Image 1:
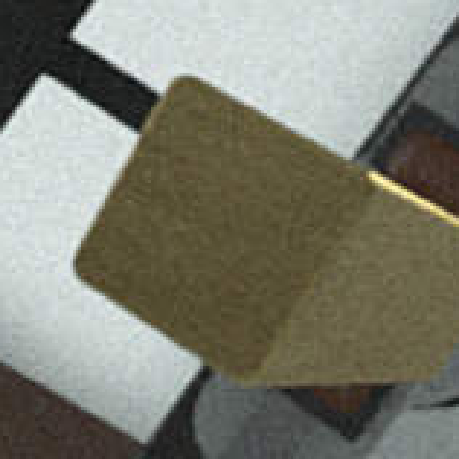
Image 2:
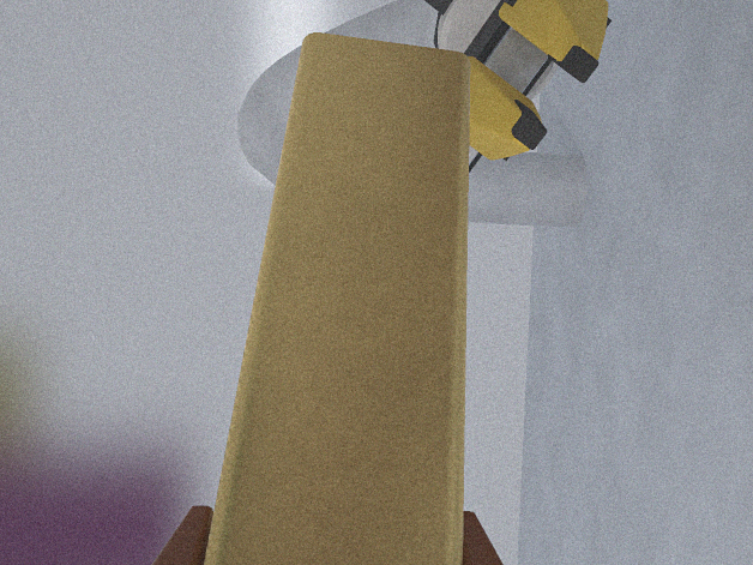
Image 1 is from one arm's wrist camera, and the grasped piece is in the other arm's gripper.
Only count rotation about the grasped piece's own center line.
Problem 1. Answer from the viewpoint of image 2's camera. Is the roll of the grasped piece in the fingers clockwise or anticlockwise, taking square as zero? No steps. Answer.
Clockwise

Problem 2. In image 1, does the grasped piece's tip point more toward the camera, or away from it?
Toward

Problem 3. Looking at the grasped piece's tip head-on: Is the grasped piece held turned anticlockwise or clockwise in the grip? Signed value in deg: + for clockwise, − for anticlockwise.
-4

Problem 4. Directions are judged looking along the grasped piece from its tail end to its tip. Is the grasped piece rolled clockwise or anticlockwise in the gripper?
Clockwise
